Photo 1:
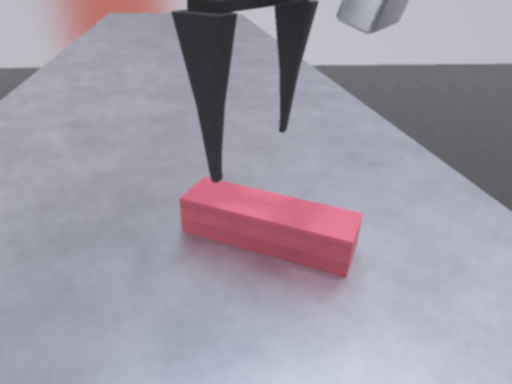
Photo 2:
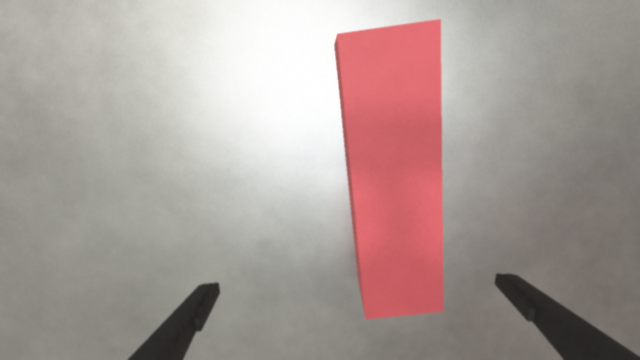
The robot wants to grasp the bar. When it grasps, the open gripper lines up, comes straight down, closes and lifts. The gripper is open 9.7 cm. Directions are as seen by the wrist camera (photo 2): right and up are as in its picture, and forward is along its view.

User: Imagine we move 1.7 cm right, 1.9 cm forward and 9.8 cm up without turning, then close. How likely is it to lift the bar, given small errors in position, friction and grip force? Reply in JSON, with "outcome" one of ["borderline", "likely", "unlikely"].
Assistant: {"outcome": "unlikely"}
